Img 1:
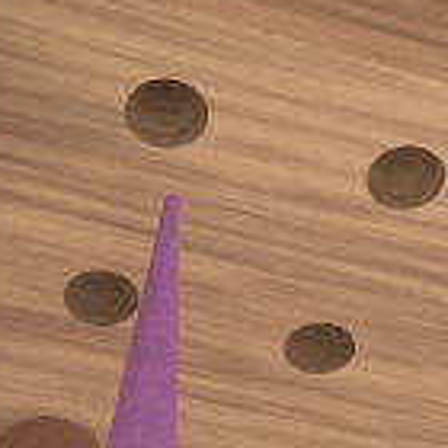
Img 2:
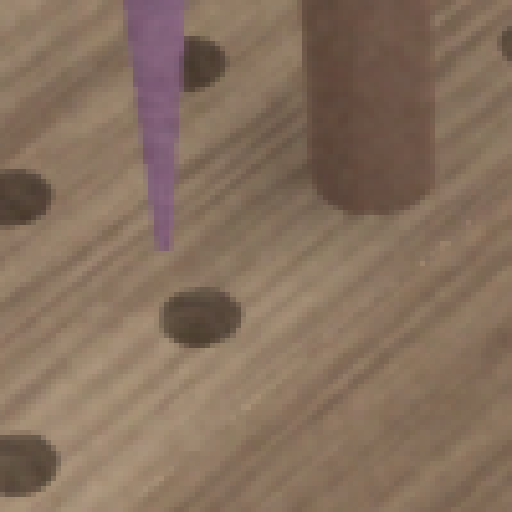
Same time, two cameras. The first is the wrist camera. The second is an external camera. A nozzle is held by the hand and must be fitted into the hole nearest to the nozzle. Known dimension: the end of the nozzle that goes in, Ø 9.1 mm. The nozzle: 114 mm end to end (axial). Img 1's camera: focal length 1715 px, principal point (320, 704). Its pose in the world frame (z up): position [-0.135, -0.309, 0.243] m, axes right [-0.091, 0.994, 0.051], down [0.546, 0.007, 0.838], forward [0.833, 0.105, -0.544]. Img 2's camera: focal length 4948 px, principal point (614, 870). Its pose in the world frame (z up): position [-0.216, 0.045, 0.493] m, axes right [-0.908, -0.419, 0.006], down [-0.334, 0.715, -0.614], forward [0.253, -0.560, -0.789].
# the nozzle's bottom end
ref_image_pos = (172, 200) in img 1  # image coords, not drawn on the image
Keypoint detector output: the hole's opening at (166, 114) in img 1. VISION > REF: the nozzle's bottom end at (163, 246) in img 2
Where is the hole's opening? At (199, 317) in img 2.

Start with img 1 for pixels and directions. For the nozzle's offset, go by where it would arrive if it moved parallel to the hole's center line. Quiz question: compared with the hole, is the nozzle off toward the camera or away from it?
Away from it
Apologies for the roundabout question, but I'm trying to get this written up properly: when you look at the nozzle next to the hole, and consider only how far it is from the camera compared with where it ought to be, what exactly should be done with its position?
Move it closer to the camera
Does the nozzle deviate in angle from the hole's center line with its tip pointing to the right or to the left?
right
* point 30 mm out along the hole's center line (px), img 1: (167, 294)
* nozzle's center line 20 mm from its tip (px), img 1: (157, 323)
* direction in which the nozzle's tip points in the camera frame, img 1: [0.04, -0.84, 0.55]
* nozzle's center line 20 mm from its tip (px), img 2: (158, 110)
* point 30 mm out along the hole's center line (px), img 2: (183, 130)
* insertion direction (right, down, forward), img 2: [-0.01, 0.61, 0.79]
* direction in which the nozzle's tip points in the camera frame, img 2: [-0.04, 0.68, 0.74]
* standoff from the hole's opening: 10.7 mm
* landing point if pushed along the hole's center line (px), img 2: (169, 311)
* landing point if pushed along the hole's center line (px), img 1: (172, 139)
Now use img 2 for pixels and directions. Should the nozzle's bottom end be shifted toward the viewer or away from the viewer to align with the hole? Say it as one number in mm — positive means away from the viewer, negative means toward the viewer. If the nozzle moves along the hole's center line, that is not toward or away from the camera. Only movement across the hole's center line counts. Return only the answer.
-1.3
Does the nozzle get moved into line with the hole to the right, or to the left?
right
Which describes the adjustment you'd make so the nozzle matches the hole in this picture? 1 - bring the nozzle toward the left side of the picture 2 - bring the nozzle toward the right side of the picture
2
